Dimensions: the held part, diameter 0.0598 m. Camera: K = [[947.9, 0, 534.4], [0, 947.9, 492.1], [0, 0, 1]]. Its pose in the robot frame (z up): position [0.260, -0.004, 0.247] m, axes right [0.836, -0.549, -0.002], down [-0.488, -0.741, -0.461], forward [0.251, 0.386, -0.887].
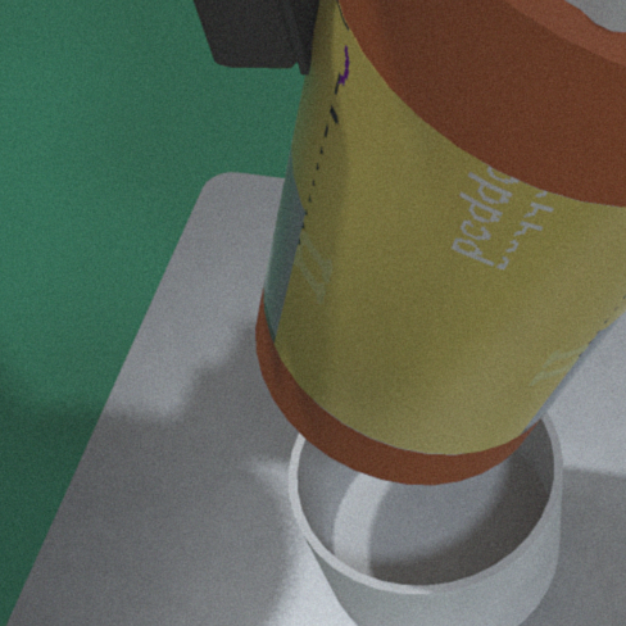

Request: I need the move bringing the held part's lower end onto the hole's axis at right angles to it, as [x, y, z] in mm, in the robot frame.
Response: [-1.0, -1.4, 0.0]

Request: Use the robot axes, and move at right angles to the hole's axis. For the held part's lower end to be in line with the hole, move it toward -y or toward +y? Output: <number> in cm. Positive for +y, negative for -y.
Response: -0.14

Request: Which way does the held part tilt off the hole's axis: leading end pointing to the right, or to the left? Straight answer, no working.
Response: Left

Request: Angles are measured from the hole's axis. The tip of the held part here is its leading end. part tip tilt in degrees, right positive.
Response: -20

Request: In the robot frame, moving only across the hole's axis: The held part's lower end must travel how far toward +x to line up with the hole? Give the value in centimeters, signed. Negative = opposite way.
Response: -0.10

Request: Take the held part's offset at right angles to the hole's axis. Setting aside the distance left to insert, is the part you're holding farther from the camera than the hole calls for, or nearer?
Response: Farther

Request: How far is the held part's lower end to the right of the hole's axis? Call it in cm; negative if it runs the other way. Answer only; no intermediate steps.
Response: 0.05

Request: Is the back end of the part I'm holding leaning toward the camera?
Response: Yes.

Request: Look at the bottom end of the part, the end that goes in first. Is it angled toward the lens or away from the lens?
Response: away

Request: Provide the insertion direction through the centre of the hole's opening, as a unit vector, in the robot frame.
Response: [0.00, 0.00, -1.00]
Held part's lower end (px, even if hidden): [404, 356]
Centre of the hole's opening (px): [426, 465]
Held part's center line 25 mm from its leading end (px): [438, 285]
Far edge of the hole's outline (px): [404, 363]
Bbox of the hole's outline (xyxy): [297, 360, 554, 585]
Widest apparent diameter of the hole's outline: 258 px
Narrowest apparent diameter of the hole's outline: 223 px
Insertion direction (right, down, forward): [0.00, 0.46, 0.89]
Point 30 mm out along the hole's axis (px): [411, 398]
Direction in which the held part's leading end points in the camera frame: [-0.36, 0.40, 0.84]
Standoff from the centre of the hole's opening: 4.31 cm
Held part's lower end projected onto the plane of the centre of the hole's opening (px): [426, 459]
